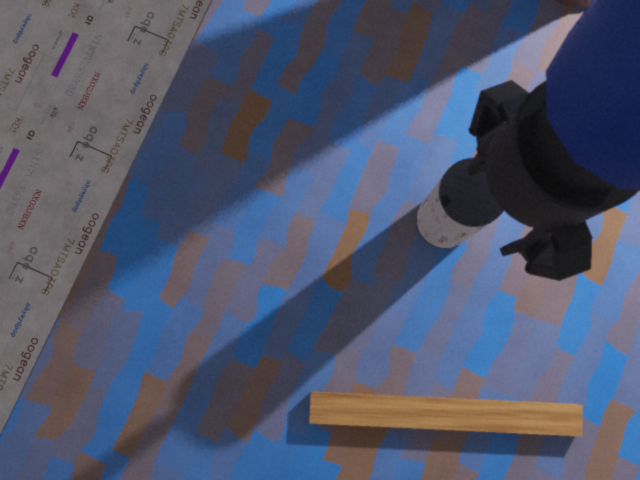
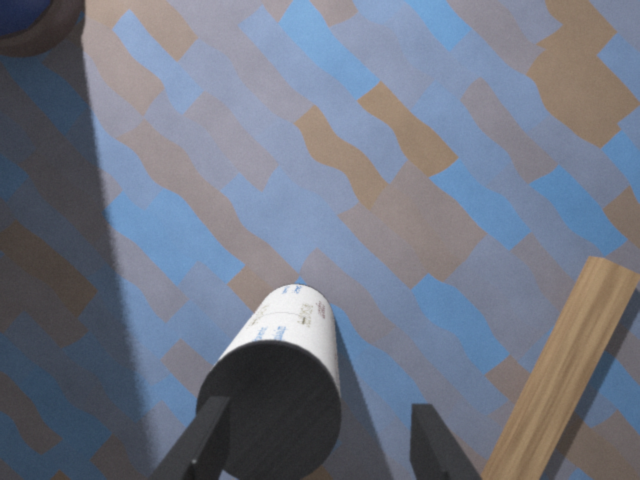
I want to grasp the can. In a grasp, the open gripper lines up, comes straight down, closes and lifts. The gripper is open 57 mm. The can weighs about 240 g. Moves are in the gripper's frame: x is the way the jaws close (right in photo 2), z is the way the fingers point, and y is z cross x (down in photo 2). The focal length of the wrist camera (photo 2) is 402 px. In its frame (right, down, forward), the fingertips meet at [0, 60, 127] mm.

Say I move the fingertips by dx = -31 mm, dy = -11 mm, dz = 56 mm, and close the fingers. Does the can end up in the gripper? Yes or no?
No

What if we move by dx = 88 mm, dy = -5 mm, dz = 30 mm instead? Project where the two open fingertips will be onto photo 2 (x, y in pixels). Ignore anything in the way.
[475, 380] and [623, 385]
